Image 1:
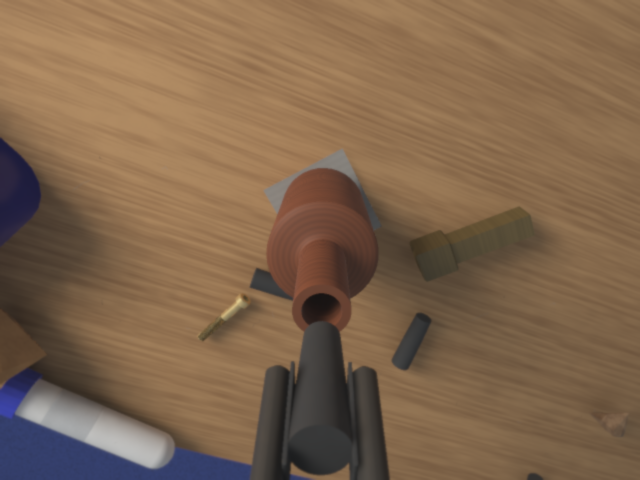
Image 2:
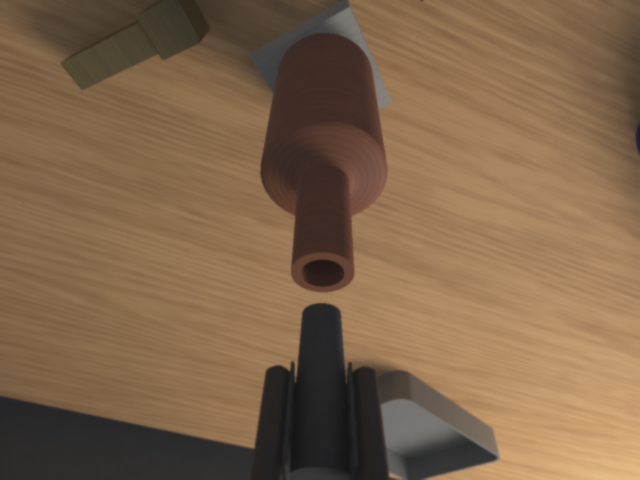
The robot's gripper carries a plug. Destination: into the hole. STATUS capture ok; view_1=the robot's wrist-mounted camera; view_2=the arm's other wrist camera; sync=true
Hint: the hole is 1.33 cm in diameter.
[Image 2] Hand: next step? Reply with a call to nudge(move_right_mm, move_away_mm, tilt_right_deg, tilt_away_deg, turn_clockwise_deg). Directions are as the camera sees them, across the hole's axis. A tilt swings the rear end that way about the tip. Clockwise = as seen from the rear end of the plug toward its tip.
nudge(0.1, 0.3, 0, 0, 0)
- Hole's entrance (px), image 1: (321, 311)
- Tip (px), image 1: (321, 337)
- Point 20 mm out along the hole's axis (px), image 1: (321, 347)
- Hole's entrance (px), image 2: (322, 273)
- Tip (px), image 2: (321, 314)
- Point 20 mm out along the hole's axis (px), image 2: (321, 331)
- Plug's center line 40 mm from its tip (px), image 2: (320, 473)
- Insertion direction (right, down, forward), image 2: [0.01, -0.73, 0.68]
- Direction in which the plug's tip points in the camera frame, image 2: [0.01, -0.73, 0.68]
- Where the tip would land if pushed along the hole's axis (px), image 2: (322, 273)
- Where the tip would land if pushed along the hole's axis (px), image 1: (322, 312)
